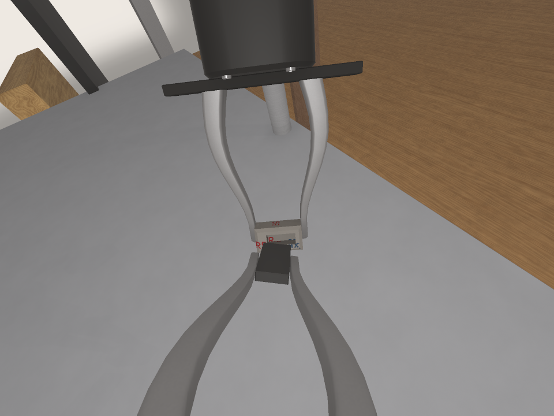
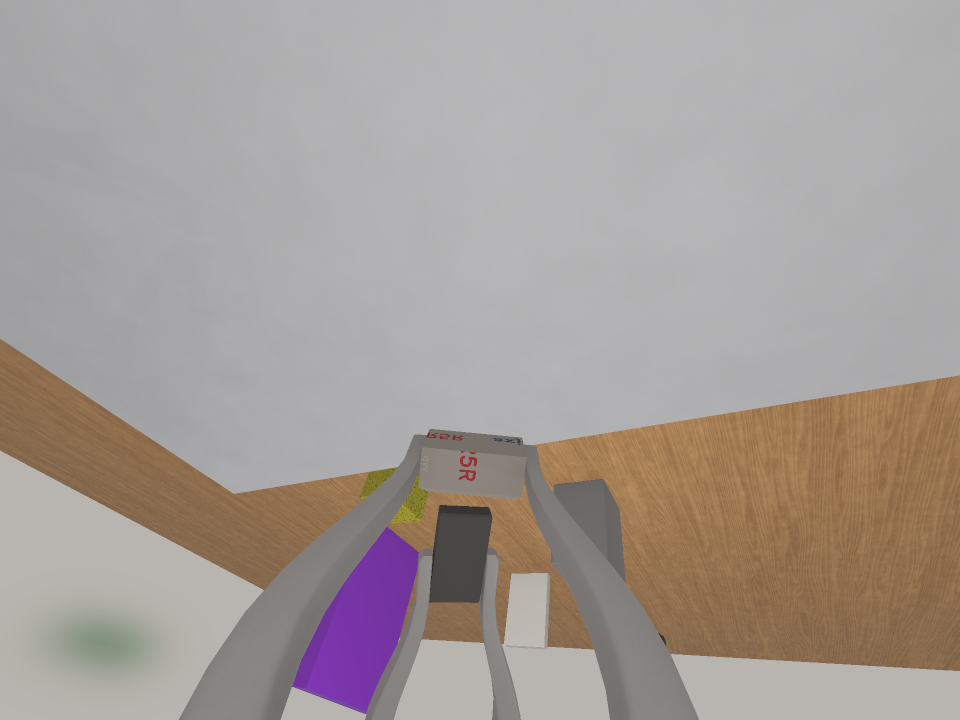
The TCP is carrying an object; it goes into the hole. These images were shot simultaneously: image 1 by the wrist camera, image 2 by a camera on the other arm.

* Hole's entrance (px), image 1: x=281, y=239
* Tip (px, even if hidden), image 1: x=276, y=247
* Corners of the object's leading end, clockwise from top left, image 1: x=264, y=242, x=290, y=245, x=289, y=252, x=264, y=249
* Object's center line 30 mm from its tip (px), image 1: x=272, y=272
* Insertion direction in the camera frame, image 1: [0.03, -0.29, 0.96]
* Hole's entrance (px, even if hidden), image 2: x=475, y=486
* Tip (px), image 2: x=465, y=510
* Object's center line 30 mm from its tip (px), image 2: x=455, y=584
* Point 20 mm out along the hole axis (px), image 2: x=470, y=539
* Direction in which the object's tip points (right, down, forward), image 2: [0.14, -0.98, -0.17]
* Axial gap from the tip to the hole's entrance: 10 mm
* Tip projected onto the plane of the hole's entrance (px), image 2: x=468, y=484
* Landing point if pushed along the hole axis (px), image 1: x=277, y=241

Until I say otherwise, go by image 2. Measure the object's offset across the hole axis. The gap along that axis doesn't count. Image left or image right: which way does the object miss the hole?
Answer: Image left

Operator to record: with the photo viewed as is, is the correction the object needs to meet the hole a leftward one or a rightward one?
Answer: Rightward

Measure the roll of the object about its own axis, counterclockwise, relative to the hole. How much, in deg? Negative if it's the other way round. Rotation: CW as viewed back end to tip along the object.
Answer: -10
